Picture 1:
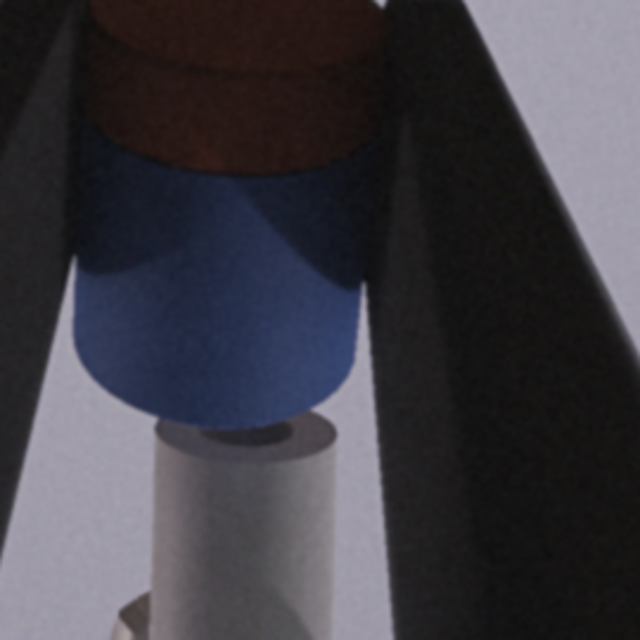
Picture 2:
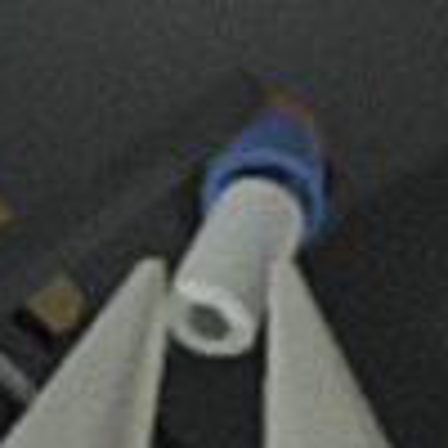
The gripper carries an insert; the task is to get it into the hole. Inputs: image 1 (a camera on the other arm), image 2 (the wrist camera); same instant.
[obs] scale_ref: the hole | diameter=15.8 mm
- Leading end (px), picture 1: (245,429)
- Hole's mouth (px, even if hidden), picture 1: (214,337)
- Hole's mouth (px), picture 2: (263,206)
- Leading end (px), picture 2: (261,214)
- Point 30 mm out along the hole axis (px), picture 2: (259,301)
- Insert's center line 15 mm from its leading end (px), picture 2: (231,273)
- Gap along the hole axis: 9.8 mm
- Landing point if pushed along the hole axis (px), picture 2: (262,187)
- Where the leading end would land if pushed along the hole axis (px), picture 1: (254,322)
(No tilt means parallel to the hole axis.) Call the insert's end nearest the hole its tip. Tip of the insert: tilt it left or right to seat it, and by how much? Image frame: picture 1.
Right by 3.1°
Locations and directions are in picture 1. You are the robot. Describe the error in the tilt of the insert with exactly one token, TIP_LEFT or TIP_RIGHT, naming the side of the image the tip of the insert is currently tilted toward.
TIP_LEFT
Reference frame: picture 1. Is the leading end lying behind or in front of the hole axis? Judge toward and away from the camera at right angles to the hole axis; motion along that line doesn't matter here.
Behind
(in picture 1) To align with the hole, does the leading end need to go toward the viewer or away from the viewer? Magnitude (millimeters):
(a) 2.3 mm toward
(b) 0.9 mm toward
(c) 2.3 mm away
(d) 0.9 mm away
a
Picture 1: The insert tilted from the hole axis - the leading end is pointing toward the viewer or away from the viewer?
Away
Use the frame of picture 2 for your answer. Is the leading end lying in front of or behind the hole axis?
In front
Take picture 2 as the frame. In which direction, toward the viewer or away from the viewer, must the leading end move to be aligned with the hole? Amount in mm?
3.7 mm away
